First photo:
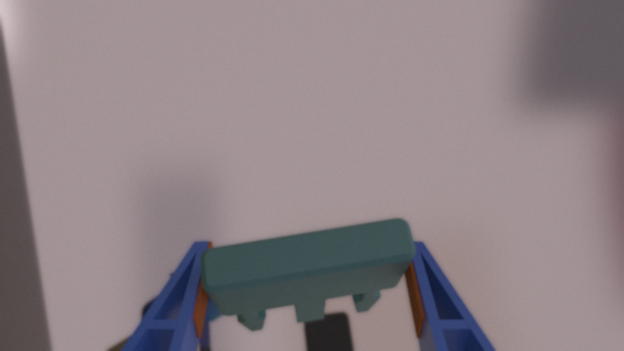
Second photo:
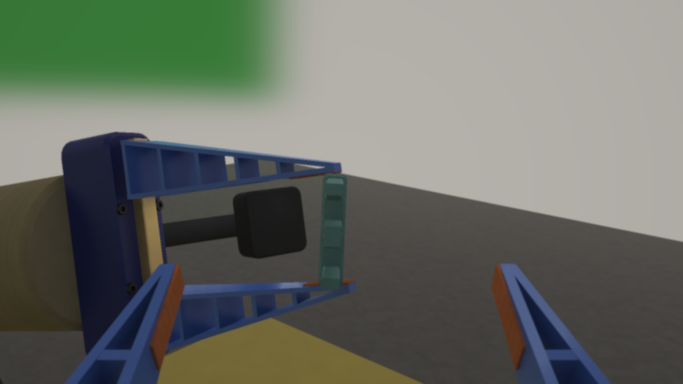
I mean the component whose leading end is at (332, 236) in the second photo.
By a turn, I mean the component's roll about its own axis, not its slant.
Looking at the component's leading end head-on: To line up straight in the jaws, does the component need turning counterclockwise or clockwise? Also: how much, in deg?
Counterclockwise, 10 degrees
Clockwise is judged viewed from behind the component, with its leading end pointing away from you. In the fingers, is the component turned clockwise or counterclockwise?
Counterclockwise
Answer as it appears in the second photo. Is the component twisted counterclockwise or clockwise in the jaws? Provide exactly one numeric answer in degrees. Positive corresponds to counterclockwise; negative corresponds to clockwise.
-10
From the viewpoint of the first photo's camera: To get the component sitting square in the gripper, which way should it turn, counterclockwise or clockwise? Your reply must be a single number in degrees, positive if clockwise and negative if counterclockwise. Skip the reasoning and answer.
10
